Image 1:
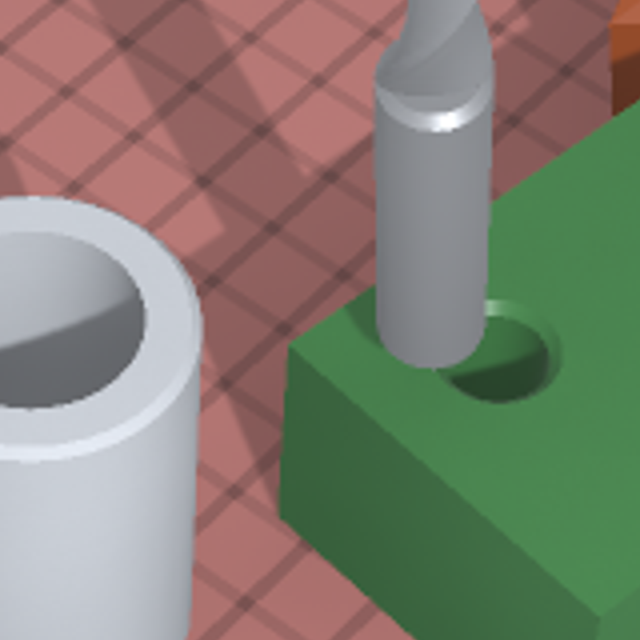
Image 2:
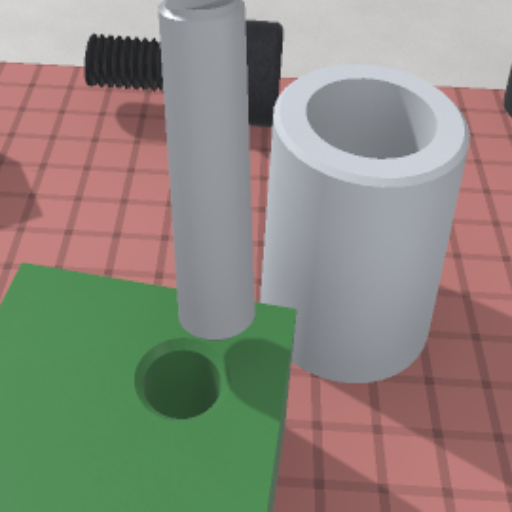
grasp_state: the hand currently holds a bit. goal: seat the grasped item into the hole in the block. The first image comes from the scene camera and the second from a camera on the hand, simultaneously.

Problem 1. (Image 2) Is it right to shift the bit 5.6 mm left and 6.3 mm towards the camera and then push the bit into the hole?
No. Tilt the bit's rear end 4° right and 11° towards the camera, pivoting on its bottom. Then make that move, and push it straight in.

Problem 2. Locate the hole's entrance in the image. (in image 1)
(496, 350)

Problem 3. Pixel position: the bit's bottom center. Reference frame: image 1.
(431, 325)

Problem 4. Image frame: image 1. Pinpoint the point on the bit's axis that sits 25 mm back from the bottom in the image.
(432, 221)

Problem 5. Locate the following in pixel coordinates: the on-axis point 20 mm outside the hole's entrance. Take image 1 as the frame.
(509, 242)

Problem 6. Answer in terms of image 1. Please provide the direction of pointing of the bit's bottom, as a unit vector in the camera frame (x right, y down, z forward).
[0.00, 0.52, 0.86]

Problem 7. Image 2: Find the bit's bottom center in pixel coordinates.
(217, 319)

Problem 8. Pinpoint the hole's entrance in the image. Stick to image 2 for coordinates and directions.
(182, 377)

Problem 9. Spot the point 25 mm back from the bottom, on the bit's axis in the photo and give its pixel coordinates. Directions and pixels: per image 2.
(210, 189)

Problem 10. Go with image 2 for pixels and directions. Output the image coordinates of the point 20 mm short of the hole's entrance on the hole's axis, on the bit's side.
(182, 293)

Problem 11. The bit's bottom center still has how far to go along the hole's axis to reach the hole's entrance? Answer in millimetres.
6.7 mm

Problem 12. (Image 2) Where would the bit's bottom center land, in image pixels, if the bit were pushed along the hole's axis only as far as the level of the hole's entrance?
(216, 345)

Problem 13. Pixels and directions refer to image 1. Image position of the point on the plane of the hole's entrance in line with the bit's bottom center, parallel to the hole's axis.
(427, 361)

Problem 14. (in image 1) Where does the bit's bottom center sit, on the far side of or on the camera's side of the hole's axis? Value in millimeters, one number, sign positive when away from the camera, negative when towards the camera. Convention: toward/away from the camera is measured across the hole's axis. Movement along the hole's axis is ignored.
-2.7
